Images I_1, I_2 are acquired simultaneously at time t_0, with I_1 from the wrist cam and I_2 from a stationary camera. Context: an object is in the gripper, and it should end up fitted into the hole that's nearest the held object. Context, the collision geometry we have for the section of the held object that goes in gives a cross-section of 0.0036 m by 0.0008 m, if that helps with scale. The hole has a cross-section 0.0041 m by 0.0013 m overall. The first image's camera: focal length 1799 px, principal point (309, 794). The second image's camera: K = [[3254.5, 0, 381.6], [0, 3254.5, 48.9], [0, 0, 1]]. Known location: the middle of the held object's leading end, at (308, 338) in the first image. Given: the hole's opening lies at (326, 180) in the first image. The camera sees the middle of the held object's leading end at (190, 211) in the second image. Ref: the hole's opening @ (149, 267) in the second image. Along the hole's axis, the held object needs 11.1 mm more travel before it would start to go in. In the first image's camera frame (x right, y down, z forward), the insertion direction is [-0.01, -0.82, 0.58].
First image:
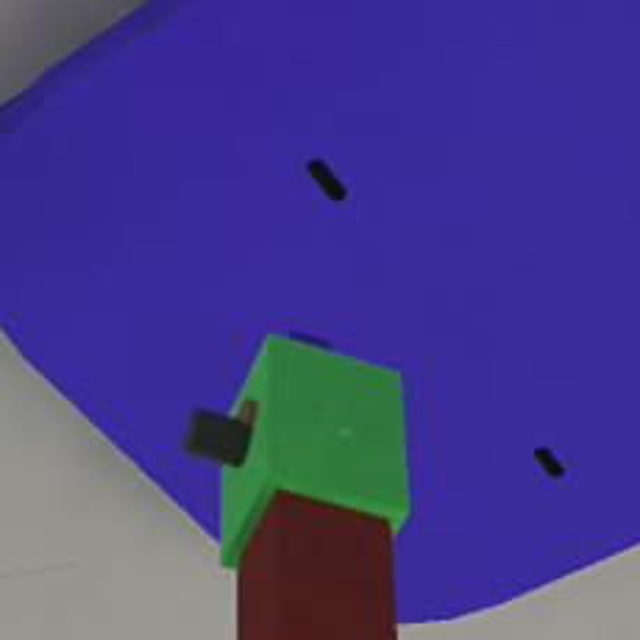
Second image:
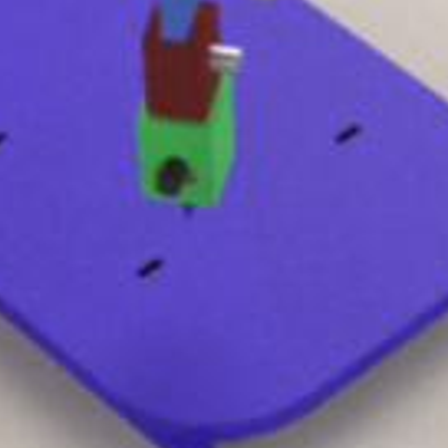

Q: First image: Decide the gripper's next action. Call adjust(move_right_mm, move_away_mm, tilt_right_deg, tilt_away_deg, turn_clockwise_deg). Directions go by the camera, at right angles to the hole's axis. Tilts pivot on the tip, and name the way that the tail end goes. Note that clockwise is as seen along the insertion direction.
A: adjust(1.6, -5.4, 0, 0, 34)

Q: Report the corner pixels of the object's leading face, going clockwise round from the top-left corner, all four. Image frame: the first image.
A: (292, 329), (328, 340), (325, 347), (289, 336)

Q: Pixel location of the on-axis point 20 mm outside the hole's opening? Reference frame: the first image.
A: (332, 362)

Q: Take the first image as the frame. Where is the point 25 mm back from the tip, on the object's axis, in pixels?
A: (314, 594)

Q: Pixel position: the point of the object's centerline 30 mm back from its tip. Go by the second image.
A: (181, 37)

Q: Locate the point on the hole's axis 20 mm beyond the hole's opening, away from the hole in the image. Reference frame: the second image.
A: (142, 158)

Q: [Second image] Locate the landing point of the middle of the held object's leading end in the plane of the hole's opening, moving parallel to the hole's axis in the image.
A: (193, 271)

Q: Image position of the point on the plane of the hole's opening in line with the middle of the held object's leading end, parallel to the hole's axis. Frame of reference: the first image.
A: (306, 241)

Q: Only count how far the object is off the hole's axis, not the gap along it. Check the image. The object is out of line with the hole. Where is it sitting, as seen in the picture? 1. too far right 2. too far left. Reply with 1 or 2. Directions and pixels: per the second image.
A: 1

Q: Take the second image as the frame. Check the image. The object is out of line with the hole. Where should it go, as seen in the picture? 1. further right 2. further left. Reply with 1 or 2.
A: 2
